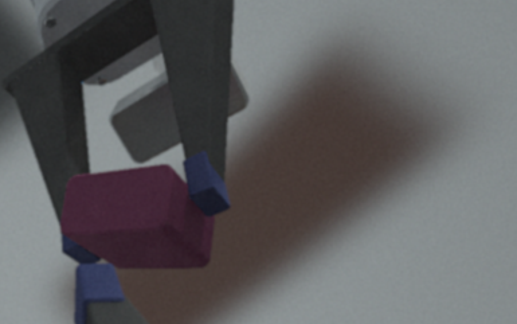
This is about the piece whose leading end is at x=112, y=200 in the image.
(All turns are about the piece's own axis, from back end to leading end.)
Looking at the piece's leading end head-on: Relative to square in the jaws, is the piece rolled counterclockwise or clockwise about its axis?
Clockwise
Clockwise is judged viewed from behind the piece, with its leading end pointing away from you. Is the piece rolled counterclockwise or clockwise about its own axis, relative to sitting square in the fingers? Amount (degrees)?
19 degrees counterclockwise
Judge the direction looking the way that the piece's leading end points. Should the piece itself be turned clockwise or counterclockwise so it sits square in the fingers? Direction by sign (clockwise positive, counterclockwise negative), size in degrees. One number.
19
